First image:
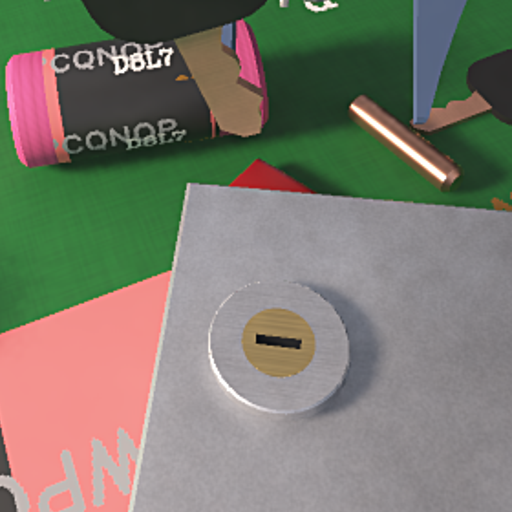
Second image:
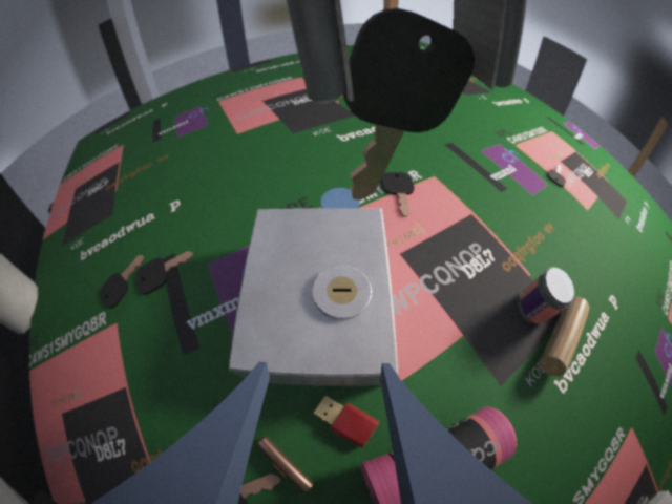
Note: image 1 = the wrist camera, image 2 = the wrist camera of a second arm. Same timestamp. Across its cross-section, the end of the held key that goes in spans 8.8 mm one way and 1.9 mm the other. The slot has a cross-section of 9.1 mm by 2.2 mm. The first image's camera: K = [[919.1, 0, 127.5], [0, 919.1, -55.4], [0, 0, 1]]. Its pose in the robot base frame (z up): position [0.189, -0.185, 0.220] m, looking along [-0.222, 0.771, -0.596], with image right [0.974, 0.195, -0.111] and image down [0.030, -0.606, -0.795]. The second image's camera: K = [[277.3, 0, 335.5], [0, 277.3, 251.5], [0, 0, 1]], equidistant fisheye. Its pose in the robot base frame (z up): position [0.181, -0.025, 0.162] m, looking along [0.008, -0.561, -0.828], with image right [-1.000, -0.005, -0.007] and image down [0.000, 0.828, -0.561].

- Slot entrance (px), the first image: (278, 341)
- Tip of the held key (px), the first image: (252, 130)
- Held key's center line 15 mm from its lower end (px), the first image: (222, 69)
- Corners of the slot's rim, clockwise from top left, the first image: (256, 333), (301, 339), (300, 349), (255, 343)
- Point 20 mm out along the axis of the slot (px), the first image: (276, 285)
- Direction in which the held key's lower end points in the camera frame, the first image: [0.38, 0.74, 0.56]
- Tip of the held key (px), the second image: (356, 197)
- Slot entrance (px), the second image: (342, 290)
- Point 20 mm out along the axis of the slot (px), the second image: (342, 269)
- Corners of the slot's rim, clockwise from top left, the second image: (332, 288), (351, 288), (351, 292), (332, 292)
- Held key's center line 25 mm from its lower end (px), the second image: (388, 124)
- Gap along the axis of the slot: 62.2 mm
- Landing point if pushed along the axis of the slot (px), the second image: (349, 291)
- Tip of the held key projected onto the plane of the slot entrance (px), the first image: (261, 336)

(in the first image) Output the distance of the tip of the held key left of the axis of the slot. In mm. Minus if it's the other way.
+3.4

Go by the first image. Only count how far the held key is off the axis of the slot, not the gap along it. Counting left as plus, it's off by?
3.4 mm

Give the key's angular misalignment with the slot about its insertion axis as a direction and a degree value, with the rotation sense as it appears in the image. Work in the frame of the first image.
anticlockwise 10 deg

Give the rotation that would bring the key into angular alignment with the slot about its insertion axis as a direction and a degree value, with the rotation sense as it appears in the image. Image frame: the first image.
clockwise 10 deg

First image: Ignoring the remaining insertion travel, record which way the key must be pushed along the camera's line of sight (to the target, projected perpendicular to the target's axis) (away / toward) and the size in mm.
Toward, 1.1 mm

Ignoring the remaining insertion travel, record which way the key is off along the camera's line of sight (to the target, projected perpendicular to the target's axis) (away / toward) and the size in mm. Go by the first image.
Away, 1.1 mm

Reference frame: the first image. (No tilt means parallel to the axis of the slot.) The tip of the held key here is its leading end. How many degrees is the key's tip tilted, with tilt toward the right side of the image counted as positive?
16°

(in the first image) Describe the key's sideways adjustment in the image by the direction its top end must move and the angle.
Right, 16°

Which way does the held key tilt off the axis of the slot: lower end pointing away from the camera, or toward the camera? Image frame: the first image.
Away

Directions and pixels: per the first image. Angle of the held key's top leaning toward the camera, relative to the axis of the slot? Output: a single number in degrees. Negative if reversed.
+2

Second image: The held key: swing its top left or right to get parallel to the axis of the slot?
Left

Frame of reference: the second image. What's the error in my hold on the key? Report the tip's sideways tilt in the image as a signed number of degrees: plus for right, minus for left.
-16°
